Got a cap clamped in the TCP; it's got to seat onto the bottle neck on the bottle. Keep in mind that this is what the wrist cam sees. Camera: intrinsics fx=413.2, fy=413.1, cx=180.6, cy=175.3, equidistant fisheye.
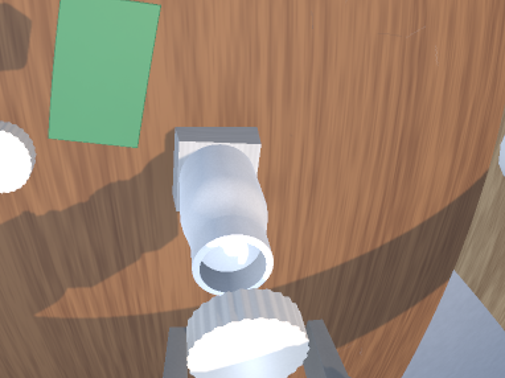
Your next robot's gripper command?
It's lined up and straight, so push it straight on.
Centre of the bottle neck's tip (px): (233, 268)
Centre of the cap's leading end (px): (243, 329)
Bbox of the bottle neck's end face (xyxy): [193, 237, 272, 296]
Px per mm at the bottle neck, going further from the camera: 1.9
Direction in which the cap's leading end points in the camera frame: [-0.01, -0.47, 0.88]
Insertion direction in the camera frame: [-0.01, -0.47, 0.88]
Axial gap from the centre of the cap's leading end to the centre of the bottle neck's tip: 30.5 mm
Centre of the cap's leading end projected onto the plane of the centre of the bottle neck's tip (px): (233, 268)
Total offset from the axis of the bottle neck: 0.2 mm
